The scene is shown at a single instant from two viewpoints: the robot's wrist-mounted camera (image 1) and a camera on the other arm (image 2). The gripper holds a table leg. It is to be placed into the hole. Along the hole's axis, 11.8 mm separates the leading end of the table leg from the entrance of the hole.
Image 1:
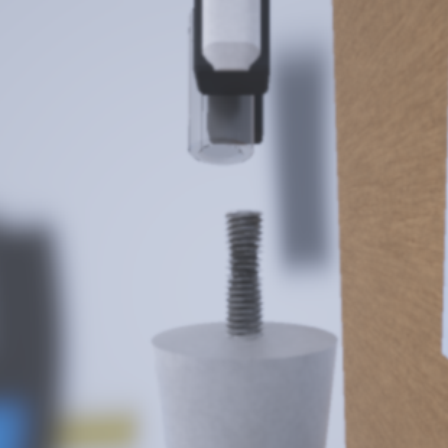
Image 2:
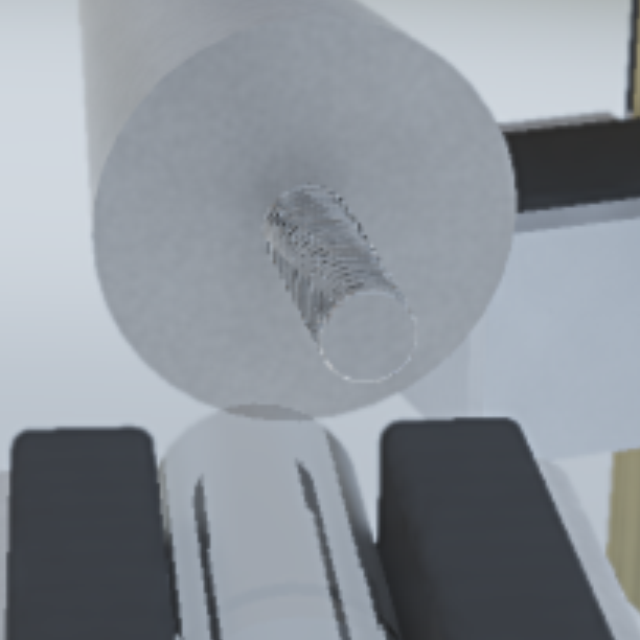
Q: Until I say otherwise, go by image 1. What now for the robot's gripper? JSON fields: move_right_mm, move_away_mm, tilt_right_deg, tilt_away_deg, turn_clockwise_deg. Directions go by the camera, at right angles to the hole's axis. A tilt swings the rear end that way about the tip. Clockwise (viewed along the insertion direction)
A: {"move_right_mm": -3.7, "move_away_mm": 7.8, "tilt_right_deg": -1, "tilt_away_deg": -5, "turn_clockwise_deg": 0}

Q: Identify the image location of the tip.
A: (243, 212)

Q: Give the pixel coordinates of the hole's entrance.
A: (220, 154)

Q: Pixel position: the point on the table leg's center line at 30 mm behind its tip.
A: (245, 406)

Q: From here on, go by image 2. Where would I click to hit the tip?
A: (369, 338)

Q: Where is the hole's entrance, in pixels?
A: (253, 496)

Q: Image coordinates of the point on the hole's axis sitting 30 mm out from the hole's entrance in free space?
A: (215, 288)

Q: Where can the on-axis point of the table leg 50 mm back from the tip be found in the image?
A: (225, 84)

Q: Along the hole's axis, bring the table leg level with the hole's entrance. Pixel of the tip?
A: (398, 425)

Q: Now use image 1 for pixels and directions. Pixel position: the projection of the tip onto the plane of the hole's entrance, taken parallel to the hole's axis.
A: (243, 134)

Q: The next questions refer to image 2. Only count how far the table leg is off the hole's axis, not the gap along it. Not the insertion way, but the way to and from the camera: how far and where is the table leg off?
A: 2.0 mm too close to the camera
